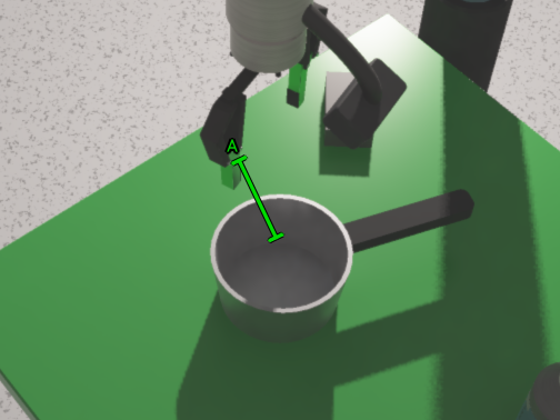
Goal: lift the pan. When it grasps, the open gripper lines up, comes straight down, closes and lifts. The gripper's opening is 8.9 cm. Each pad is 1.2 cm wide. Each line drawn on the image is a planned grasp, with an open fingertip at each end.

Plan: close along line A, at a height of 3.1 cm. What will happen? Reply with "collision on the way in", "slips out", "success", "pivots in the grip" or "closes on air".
success
